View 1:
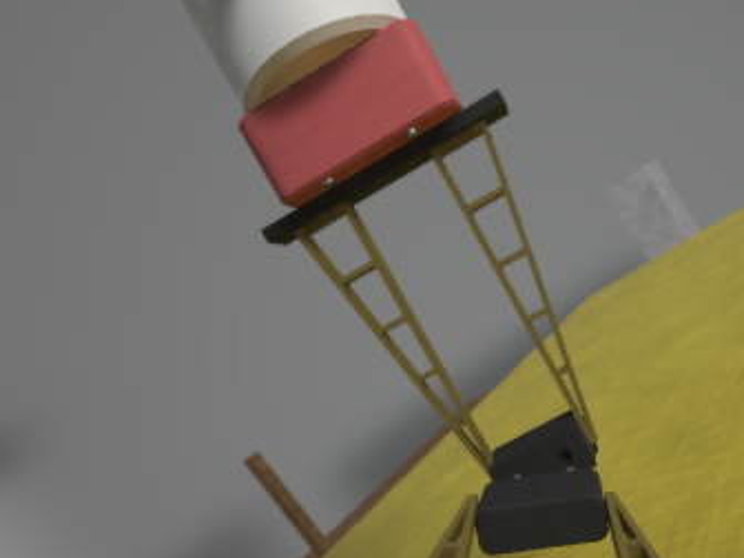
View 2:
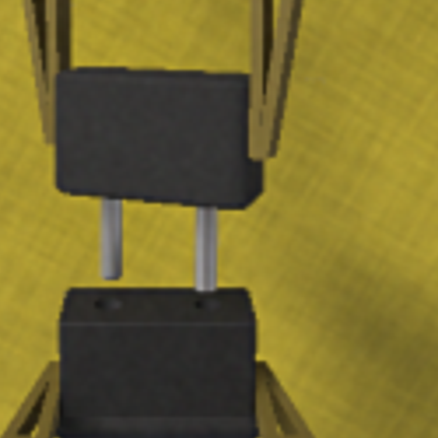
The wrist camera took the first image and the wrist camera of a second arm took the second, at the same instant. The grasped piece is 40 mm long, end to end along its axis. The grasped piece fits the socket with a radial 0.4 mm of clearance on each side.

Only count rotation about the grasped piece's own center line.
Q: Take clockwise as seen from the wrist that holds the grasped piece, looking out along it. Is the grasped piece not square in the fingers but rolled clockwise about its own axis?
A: no
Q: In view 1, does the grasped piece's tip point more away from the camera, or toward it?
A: away
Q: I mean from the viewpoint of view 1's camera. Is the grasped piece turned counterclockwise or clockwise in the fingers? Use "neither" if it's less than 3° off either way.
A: counterclockwise
